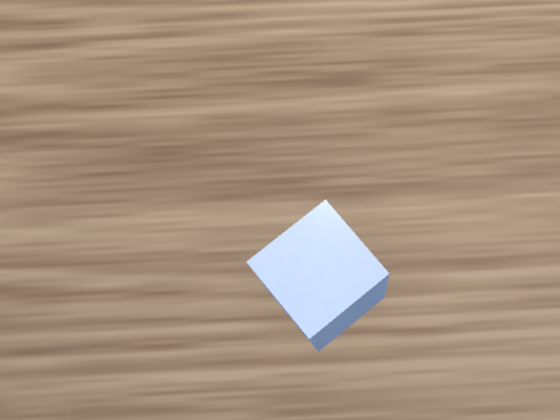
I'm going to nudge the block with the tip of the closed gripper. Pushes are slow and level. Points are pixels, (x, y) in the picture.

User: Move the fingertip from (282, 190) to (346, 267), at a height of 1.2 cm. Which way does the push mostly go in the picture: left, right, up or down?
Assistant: down

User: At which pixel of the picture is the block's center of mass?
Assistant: (321, 281)

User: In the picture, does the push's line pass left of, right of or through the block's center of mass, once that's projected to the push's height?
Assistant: Right of it

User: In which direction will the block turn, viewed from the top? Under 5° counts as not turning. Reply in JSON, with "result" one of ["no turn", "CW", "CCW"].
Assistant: {"result": "CW"}
